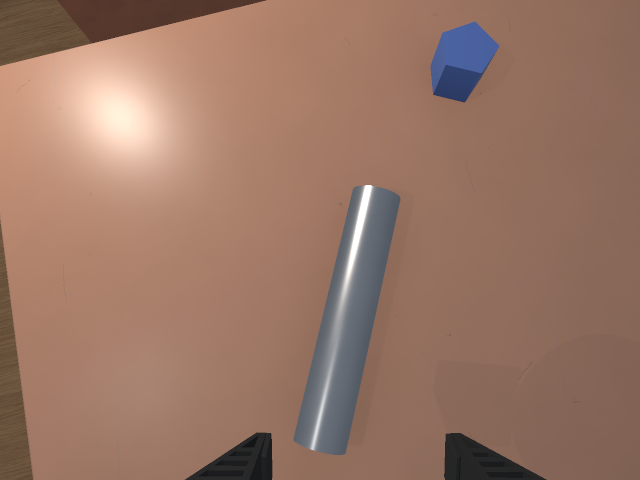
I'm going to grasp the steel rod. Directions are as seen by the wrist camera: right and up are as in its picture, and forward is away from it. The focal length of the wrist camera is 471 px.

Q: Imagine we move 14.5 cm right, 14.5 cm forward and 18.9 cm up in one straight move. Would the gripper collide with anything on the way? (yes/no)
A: no
